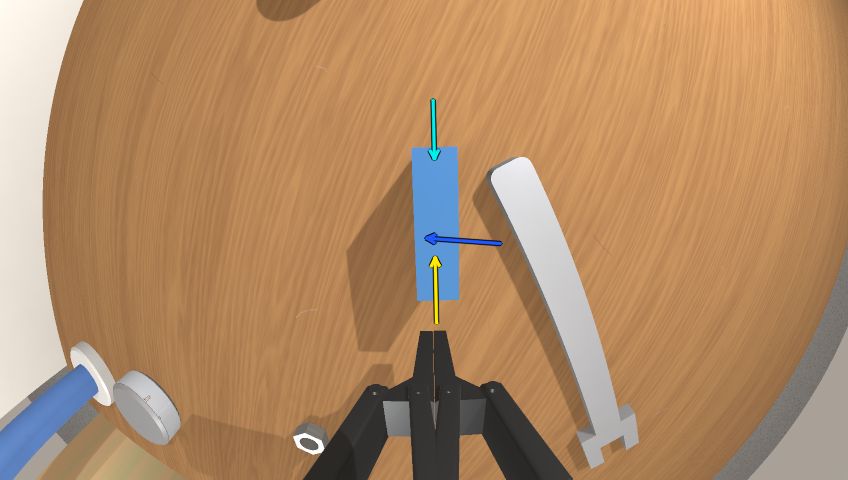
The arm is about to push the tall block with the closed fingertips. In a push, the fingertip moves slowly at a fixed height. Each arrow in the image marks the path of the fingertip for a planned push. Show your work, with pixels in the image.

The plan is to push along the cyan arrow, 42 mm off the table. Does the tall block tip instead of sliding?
Center of mass: (434, 214)
Path: (433, 100) to (434, 158)
The push is 42 mm up, and the edge of the base is 31 mm past the center of mass.
Tipping takes table friction over about 0.7, and most tables have less.
Answer: No.
